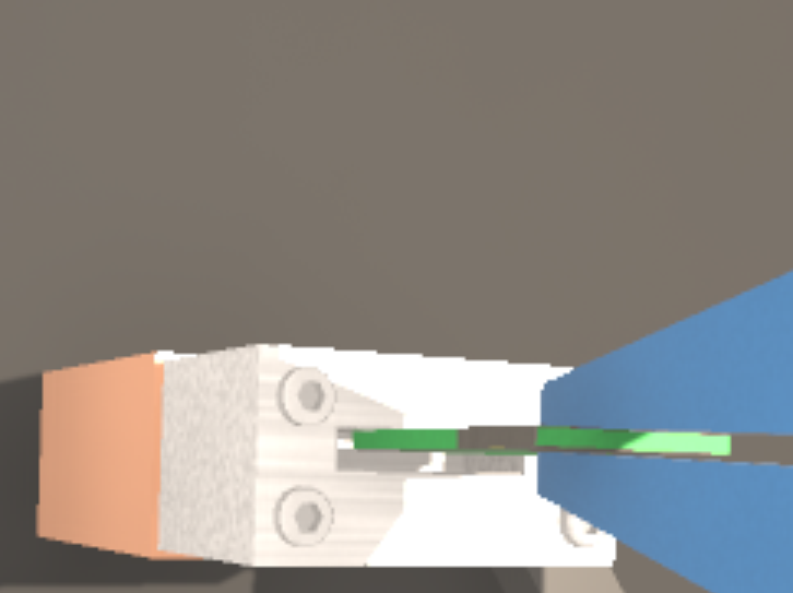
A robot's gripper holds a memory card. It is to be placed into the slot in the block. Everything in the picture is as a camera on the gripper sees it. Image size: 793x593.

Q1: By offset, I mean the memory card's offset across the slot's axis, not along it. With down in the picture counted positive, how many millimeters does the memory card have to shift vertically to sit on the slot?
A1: 1.0 mm
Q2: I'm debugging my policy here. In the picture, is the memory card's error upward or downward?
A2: Upward
